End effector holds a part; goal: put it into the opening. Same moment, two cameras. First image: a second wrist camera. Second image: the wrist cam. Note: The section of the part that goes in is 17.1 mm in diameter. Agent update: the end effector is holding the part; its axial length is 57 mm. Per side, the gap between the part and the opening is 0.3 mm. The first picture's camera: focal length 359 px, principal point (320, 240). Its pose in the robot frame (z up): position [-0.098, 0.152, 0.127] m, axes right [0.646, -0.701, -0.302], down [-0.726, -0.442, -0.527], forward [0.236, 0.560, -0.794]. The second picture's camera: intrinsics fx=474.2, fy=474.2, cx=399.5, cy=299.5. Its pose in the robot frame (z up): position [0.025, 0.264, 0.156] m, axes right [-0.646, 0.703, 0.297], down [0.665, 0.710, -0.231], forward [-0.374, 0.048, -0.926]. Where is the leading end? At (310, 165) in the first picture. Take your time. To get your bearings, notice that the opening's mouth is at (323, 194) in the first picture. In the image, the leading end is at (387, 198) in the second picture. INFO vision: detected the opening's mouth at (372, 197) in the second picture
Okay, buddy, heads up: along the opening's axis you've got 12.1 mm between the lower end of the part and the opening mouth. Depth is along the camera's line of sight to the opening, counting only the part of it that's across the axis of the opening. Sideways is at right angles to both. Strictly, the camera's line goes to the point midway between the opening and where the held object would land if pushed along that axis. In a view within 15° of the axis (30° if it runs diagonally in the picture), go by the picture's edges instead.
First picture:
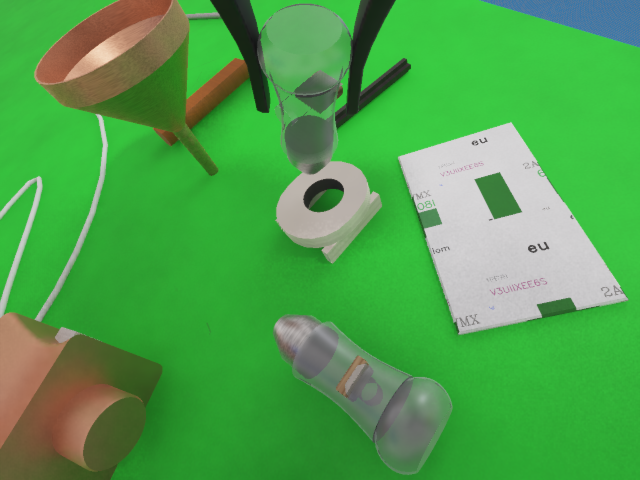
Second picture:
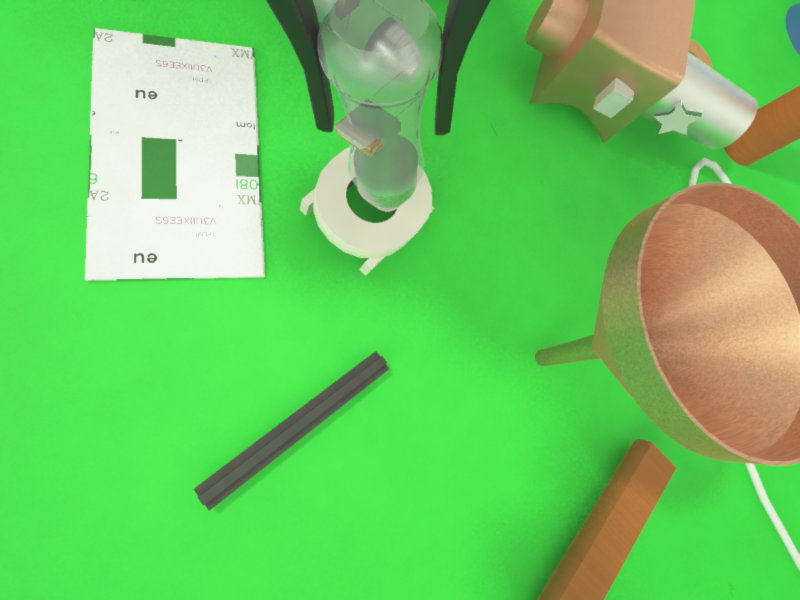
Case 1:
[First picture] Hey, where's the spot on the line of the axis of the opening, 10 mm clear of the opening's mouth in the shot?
(315, 178)
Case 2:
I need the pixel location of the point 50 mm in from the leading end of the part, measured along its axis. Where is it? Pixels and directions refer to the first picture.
(305, 53)
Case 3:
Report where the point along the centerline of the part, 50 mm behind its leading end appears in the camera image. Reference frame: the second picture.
(380, 50)
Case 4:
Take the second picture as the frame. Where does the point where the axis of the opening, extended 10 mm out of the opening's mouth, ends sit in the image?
(380, 183)
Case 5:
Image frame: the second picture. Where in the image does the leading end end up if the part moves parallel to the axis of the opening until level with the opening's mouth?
(377, 214)
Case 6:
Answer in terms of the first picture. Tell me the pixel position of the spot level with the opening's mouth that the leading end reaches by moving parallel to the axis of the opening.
(319, 185)
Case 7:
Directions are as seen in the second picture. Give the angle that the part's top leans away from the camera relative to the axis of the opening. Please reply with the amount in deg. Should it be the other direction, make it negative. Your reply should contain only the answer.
+1
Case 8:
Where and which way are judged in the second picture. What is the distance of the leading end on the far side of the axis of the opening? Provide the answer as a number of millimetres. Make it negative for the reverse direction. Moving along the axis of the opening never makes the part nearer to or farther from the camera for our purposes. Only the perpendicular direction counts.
-4.5
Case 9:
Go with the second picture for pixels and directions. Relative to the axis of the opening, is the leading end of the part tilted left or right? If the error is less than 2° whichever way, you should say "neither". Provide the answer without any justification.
Right
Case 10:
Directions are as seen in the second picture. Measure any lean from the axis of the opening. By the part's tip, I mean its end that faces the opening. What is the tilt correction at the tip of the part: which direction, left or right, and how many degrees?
Left, 20°
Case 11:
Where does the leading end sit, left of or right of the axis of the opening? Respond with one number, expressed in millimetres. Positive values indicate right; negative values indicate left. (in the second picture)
+4.1
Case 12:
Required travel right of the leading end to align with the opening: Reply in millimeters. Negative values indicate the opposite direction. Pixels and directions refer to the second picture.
-4.1
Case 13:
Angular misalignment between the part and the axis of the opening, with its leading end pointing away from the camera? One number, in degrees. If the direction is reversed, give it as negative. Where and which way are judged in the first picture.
+15
